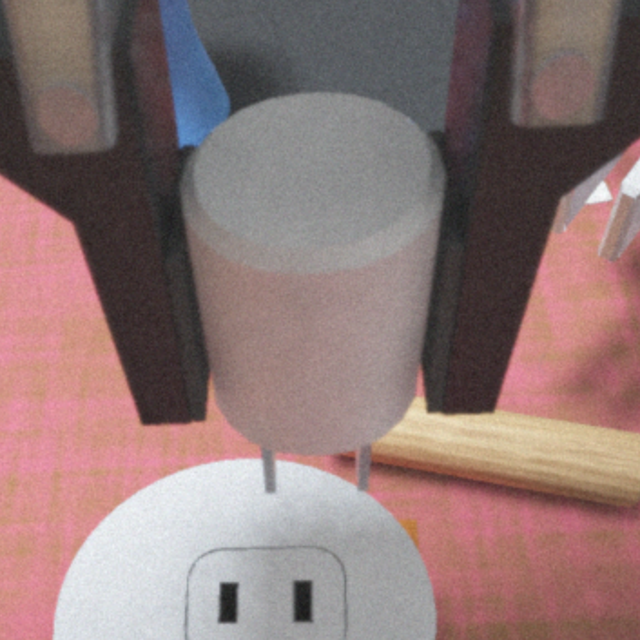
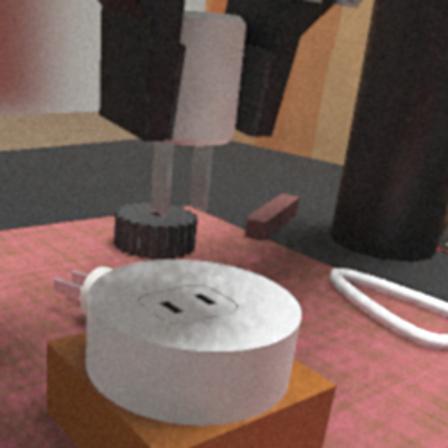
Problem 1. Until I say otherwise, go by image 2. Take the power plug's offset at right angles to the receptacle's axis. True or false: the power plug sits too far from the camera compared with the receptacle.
False
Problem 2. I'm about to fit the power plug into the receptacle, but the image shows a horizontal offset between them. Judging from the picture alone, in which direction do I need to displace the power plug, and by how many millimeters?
Right, 5.1 mm.
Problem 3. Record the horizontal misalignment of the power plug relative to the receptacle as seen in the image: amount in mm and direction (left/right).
5.1 mm left
